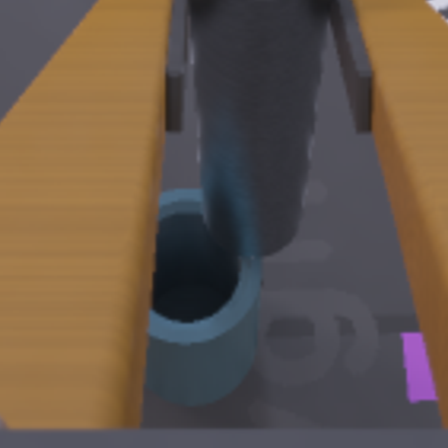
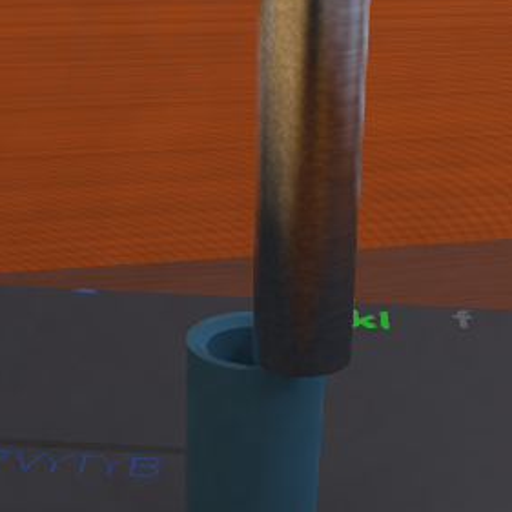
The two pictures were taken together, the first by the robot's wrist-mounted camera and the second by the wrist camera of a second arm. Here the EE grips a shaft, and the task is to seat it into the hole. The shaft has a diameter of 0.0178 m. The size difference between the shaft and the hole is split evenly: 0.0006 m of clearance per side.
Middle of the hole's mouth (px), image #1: (186,263)
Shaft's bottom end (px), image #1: (252,206)
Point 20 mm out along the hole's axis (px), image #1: (183,226)
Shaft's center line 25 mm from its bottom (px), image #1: (254,157)
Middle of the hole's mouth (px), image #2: (256,339)
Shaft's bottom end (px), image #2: (301,355)
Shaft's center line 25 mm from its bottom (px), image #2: (305,221)
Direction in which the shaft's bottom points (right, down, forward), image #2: [-0.02, 0.87, 0.48]
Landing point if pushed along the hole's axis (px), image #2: (300,369)
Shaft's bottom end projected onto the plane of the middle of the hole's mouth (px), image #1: (252,212)

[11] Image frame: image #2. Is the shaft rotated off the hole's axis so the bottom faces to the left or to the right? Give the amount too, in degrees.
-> 1° right

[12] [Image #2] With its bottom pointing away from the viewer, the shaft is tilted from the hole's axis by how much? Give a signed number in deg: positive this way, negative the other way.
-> 0

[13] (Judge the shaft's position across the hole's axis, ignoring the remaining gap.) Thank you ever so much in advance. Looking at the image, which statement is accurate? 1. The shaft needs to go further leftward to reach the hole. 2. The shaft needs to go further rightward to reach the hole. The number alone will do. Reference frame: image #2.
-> 1

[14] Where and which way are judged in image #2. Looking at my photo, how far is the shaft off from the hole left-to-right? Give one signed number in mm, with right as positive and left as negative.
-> +8 mm

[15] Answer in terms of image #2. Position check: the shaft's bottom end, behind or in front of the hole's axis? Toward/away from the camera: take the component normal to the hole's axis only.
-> In front

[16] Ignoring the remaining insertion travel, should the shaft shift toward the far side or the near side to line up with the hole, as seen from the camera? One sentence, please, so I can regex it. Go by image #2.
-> It should shift toward the far side.
